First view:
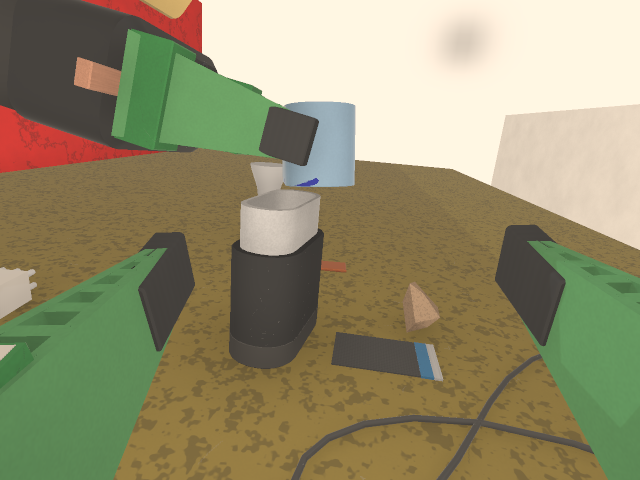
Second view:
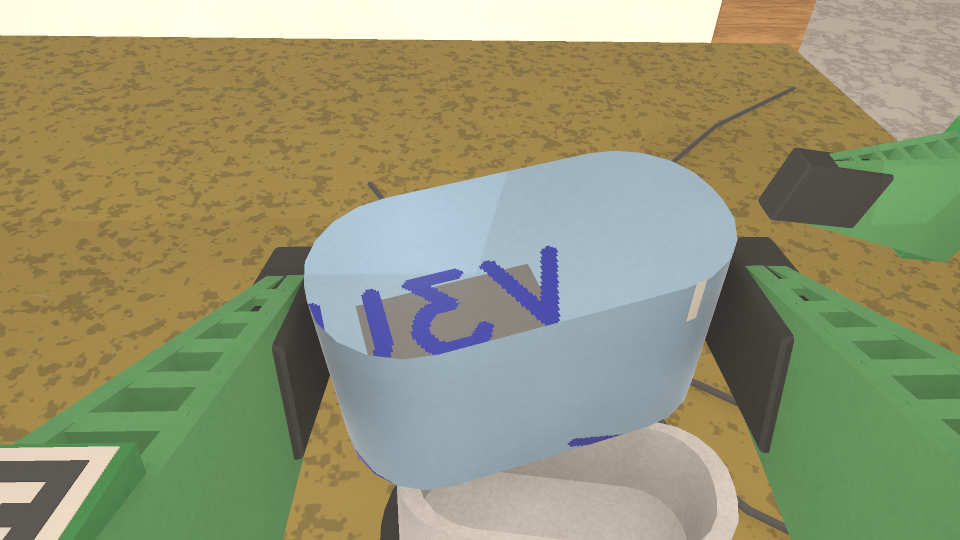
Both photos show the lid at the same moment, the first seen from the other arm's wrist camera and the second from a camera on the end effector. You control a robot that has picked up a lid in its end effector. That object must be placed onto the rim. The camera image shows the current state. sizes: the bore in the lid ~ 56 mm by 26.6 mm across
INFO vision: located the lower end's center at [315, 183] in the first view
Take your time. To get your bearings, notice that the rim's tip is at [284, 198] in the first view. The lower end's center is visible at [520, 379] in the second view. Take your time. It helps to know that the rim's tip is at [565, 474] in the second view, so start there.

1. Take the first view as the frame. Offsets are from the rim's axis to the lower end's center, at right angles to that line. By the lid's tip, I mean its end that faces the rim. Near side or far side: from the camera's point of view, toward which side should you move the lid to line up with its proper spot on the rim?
Near side

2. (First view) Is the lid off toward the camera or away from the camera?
away from the camera

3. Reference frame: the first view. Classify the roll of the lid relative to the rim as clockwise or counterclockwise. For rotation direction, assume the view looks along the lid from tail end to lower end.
counterclockwise

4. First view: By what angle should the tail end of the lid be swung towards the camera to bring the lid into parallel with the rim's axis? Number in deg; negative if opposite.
6

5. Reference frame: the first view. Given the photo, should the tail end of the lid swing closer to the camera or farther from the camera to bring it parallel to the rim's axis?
closer

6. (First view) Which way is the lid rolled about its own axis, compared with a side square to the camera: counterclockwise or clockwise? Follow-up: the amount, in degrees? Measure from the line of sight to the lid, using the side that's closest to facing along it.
7° counterclockwise

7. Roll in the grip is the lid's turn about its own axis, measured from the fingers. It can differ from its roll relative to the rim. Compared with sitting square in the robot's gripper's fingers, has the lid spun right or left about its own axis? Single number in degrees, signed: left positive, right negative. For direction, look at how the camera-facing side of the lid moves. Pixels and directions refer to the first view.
-17

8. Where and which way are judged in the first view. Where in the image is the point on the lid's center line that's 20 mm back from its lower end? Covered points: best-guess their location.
[315, 140]

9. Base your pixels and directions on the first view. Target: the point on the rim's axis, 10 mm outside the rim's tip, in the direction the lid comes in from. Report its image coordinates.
[285, 177]

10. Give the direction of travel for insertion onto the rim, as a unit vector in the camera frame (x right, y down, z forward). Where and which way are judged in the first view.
[-0.08, 0.95, 0.29]

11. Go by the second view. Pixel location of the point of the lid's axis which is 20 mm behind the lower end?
[522, 302]

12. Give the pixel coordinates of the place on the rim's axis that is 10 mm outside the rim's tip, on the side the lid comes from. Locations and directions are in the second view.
[573, 437]

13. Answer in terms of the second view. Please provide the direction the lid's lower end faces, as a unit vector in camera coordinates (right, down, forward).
[0.03, 0.71, 0.71]

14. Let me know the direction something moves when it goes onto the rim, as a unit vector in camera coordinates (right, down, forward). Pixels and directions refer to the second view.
[-0.05, 0.77, 0.63]

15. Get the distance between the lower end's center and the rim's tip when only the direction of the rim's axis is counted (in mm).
7.7

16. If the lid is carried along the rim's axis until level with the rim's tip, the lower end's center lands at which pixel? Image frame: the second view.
[516, 408]

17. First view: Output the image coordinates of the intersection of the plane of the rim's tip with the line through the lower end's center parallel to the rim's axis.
[314, 199]

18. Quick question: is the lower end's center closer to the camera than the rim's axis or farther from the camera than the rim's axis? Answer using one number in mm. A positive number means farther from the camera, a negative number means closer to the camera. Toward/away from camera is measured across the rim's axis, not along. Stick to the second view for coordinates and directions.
11.4

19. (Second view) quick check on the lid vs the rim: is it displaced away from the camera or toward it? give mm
away from the camera, 11.4 mm
